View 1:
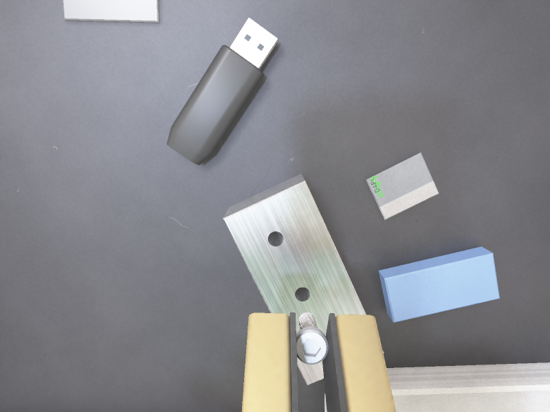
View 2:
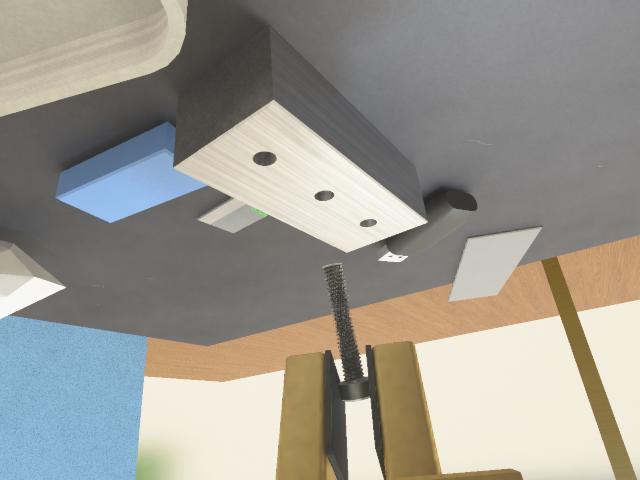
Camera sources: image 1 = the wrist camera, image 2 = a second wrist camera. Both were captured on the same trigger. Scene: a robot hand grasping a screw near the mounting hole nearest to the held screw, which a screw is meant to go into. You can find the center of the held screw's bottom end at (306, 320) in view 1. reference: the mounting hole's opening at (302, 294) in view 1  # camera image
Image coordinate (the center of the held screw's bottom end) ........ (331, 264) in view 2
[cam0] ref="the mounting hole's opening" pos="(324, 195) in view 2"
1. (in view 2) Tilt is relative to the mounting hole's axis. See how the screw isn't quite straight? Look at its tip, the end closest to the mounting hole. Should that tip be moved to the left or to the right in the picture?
Right
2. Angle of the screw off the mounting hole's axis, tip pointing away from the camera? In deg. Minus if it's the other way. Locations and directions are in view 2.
-15
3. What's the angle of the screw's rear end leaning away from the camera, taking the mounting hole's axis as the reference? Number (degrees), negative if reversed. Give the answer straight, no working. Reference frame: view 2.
15
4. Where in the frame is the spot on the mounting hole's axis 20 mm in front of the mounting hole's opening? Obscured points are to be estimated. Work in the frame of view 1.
(307, 321)
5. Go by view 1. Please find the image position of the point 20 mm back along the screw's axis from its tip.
(309, 336)
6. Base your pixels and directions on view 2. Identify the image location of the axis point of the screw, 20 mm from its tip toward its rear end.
(348, 349)
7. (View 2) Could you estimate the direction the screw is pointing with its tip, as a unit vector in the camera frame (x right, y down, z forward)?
[-0.19, -0.97, 0.18]
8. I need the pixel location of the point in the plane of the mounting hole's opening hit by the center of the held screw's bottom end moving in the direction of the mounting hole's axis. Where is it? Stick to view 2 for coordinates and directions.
(324, 195)
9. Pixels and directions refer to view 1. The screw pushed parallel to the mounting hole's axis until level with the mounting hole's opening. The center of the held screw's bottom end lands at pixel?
(302, 294)
